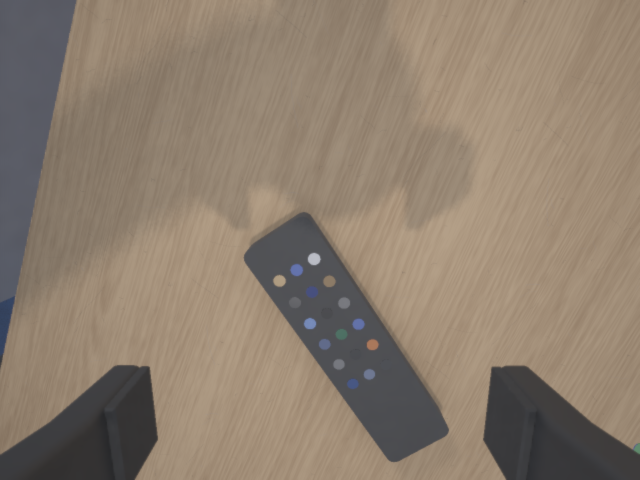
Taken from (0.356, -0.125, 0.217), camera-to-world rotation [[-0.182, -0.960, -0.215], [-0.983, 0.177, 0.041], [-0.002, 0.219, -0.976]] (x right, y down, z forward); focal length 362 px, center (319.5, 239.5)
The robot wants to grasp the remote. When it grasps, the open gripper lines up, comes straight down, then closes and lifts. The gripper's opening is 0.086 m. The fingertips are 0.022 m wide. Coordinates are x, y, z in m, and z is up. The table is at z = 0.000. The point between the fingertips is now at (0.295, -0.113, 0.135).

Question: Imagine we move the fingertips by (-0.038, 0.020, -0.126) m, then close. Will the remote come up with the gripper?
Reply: No
